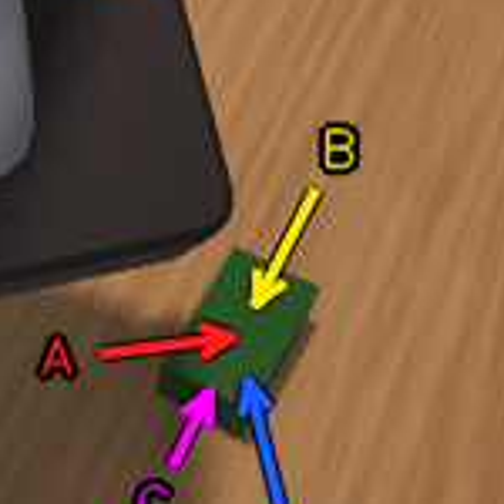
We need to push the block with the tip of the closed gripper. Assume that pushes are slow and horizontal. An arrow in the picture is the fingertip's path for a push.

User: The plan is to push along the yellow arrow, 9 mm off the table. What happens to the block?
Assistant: It slides along with almost no turn.
